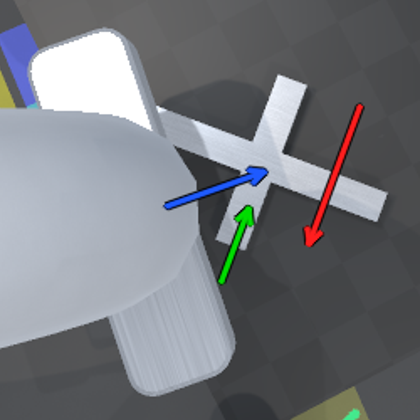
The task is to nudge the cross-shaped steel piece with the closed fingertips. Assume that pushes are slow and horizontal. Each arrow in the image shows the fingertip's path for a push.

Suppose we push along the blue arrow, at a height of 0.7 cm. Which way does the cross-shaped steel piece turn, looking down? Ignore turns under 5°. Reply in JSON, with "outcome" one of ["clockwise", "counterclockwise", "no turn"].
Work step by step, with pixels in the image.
The push goes from (167, 206) to (264, 172).
In the image, it goes mostly right.
The center of mass is at (261, 162).
The push's line passes below the center of mass.
Pushing right, below the center of mass, turns it counterclockwise.
Answer: {"outcome": "counterclockwise"}
